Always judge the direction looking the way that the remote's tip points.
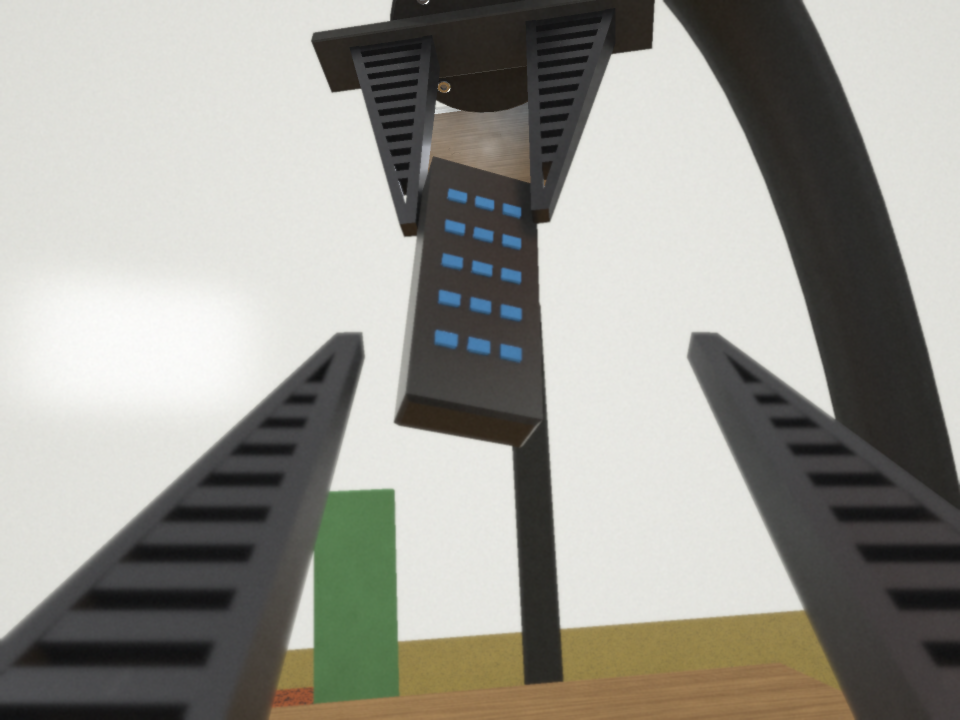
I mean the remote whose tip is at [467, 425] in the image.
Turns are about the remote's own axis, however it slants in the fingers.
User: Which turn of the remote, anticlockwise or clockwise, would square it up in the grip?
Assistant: clockwise

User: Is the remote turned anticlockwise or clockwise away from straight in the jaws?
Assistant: anticlockwise
